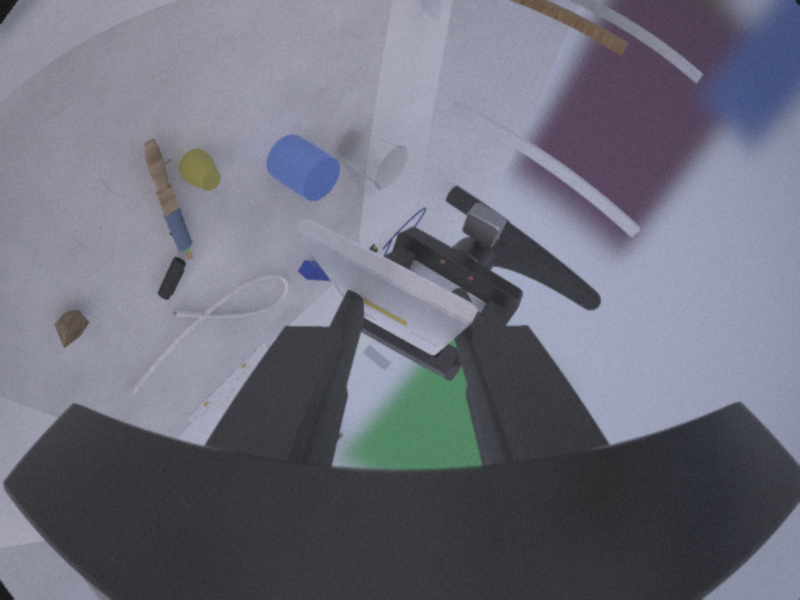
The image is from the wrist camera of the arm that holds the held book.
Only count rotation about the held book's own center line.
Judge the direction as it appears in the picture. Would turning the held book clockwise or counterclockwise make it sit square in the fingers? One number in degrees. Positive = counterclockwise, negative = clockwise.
29
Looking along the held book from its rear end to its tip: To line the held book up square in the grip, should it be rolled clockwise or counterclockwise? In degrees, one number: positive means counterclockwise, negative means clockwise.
29
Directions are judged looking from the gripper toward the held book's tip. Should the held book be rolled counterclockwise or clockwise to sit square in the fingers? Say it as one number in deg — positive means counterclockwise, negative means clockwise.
29
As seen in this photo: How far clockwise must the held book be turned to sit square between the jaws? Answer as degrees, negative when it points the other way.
-29
